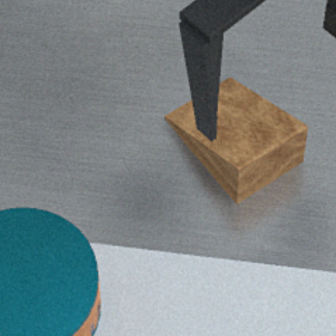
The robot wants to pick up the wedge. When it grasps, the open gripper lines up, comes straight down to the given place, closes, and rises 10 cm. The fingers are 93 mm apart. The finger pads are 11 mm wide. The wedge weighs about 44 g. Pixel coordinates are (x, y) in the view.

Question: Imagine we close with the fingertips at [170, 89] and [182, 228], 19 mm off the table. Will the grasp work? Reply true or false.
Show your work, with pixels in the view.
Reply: Way in: clear.
Between the pads: nothing. They close 7 mm to the side of it.
Answer: false
